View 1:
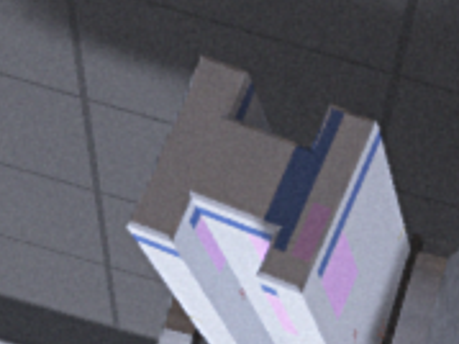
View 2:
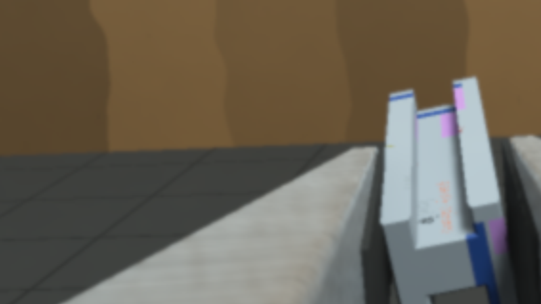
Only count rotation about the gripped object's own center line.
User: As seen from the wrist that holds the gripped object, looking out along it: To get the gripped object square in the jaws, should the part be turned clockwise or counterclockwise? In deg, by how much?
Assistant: 8° clockwise
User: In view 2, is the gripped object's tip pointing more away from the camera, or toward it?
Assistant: away
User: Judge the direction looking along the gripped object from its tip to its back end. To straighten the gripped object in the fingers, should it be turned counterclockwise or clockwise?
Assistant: counterclockwise
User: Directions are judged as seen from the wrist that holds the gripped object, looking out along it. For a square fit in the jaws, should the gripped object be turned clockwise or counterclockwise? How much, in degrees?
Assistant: 8° clockwise
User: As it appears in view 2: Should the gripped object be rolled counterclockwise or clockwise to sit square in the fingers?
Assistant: clockwise
